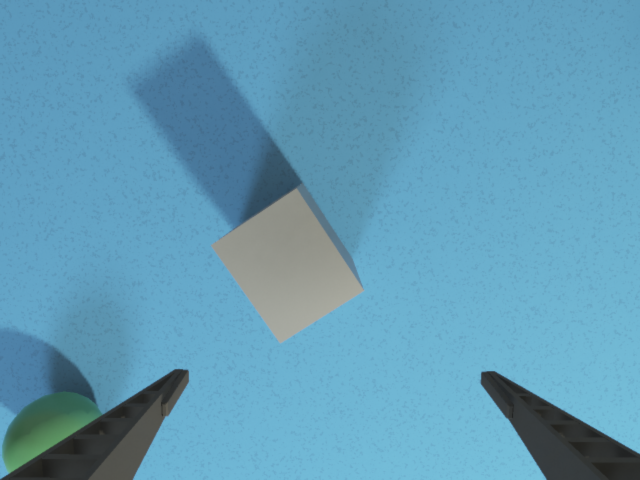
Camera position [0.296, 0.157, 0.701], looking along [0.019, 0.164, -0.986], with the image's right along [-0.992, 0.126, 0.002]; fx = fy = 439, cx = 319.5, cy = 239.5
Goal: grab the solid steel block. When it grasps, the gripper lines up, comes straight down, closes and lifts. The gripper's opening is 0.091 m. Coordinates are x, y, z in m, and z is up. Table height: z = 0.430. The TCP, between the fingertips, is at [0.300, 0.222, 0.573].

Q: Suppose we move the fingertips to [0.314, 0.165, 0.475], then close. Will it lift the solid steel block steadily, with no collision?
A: No.

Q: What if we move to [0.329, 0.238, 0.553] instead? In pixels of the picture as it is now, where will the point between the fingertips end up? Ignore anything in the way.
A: [257, 400]

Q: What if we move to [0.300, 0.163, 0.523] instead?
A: [313, 182]
